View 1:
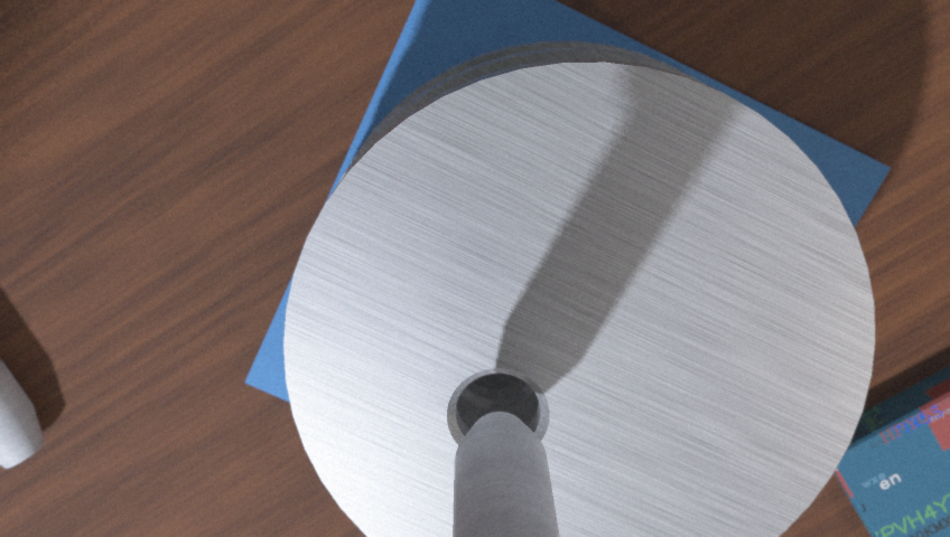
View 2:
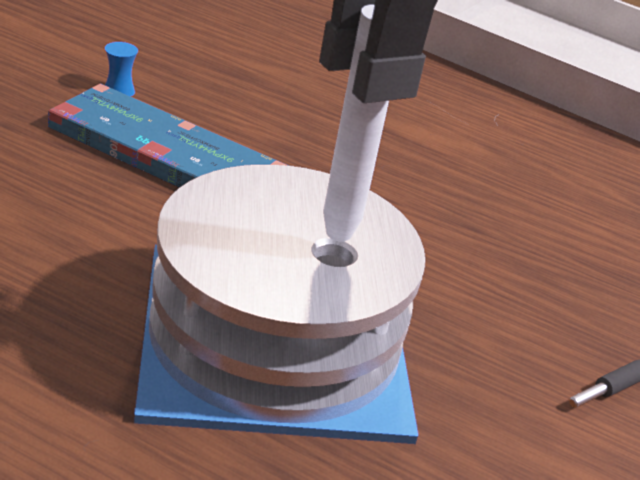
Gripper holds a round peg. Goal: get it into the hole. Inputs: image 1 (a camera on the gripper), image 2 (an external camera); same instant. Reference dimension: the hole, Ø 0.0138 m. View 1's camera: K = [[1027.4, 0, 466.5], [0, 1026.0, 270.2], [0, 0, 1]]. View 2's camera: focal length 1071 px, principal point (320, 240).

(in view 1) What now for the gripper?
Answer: It's lined up and straight, so slide it straight in.
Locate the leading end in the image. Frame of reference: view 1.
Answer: (499, 438)
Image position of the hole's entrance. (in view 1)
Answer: (498, 416)
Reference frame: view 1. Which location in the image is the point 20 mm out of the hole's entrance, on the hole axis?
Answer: (501, 475)
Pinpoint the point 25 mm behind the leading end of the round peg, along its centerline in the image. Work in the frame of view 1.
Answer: (504, 523)
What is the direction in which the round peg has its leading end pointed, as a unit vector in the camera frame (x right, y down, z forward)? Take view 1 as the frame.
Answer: [0.00, -0.29, 0.96]
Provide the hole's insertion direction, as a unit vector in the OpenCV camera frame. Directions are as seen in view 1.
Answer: [0.01, -0.29, 0.96]
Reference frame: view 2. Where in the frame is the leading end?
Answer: (338, 233)
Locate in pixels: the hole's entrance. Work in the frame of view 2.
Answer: (334, 252)
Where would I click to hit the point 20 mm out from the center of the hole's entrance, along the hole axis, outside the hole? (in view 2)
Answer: (344, 204)
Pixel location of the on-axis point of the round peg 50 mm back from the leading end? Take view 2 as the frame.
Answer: (365, 103)
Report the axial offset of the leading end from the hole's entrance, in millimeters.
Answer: 7.9 mm
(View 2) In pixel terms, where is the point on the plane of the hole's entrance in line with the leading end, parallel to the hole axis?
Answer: (334, 252)
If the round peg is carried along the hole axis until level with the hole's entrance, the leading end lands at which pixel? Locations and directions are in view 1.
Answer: (498, 416)
